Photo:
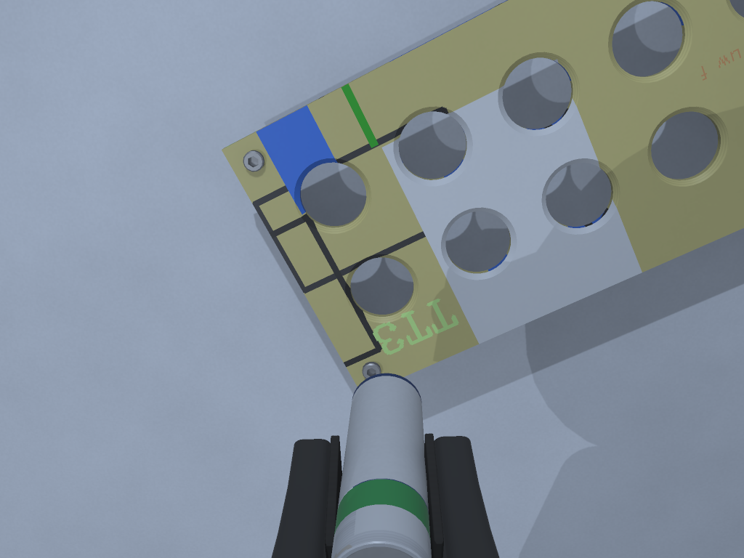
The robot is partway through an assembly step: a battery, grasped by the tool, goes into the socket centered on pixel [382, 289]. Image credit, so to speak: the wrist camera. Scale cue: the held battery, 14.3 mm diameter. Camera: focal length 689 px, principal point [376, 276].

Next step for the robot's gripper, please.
Move the battery 1.1 mm left and 12.0 mm closer to the camera. Then slide it straight in.
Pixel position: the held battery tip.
[386, 403]
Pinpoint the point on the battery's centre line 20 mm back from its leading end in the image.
[384, 459]
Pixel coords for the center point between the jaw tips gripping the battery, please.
[382, 462]
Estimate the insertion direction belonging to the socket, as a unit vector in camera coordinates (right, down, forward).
[0.01, -0.34, 0.94]
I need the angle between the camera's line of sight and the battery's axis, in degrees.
29
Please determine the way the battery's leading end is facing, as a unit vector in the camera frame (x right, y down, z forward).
[0.03, -0.32, 0.95]
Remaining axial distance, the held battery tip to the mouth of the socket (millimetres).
34.2 mm
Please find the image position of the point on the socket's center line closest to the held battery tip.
[381, 350]
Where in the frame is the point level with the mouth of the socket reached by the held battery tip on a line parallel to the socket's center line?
[386, 333]
